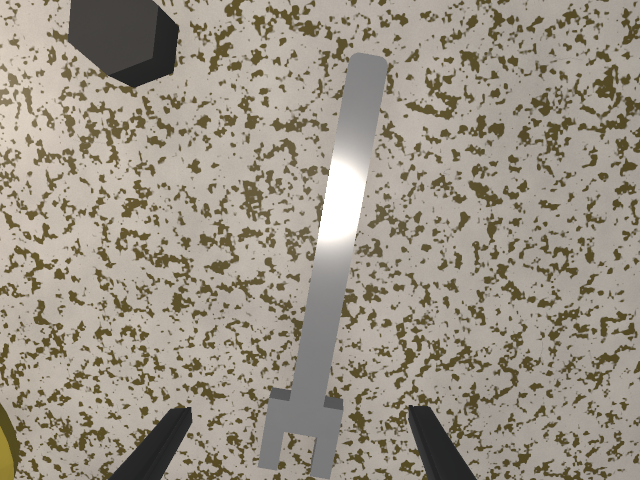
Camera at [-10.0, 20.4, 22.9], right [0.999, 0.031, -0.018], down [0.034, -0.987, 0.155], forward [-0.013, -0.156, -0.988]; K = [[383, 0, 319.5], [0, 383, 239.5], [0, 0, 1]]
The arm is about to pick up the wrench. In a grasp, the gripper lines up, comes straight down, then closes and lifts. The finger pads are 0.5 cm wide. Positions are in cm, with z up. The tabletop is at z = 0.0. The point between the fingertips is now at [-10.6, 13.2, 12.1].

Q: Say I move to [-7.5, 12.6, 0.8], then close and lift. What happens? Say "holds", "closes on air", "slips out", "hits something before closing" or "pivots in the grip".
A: hits something before closing

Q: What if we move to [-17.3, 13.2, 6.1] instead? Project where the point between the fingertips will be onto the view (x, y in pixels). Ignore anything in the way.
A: [166, 330]

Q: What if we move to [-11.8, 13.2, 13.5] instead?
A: [252, 441]

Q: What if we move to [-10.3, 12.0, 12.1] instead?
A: [308, 448]

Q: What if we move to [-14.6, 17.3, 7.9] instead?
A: [209, 253]

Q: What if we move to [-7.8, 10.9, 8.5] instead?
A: [372, 414]

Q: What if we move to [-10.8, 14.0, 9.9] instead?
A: [299, 358]

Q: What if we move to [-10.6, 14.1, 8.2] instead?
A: [306, 335]

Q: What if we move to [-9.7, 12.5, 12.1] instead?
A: [329, 434]
